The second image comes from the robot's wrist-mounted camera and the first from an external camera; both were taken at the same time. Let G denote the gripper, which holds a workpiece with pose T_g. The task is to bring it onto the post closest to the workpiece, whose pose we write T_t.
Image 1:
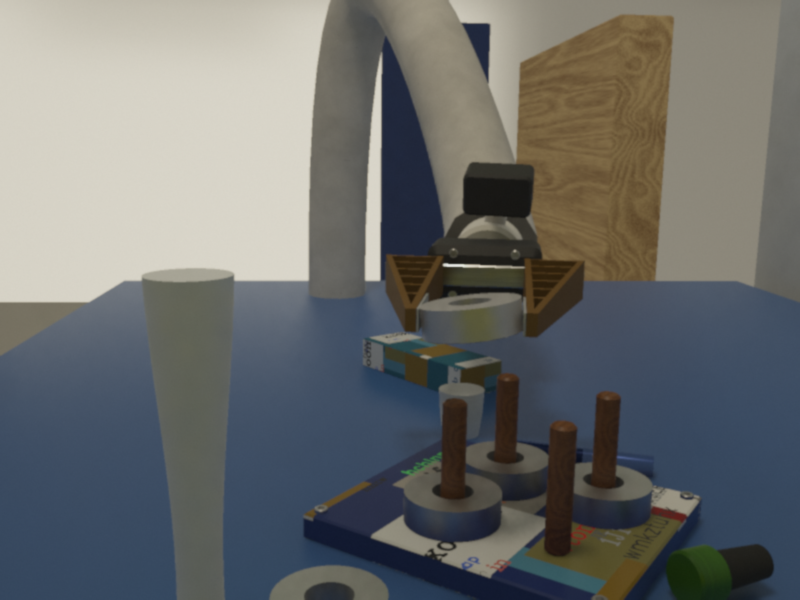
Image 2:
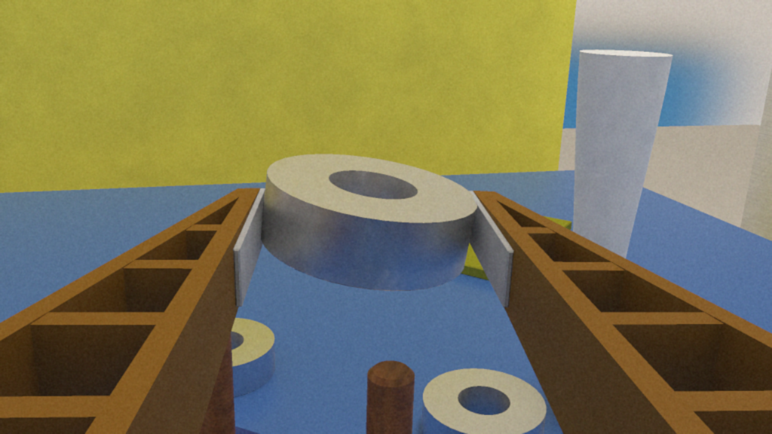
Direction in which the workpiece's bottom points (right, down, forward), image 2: [-0.16, 0.93, 0.32]
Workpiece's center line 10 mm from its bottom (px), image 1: (470, 309)
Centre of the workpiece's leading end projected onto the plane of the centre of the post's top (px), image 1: (471, 401)
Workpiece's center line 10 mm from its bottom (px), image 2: (370, 199)
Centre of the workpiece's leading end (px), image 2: (363, 245)
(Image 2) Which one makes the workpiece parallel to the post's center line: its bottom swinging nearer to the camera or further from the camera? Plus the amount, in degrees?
1° nearer
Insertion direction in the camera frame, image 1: [-0.01, 0.98, 0.19]
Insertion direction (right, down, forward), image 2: [-0.03, 0.95, 0.30]
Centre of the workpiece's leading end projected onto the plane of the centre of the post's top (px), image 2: (360, 371)
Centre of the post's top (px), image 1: (455, 401)
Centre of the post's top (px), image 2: (391, 369)
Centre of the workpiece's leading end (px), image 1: (473, 333)
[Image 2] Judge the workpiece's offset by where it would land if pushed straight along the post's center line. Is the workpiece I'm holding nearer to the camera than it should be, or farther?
It's nearer than it should be.
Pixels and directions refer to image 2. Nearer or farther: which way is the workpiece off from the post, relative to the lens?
Nearer
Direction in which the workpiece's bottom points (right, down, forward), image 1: [0.11, 0.98, 0.14]
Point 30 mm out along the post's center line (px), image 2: (395, 241)
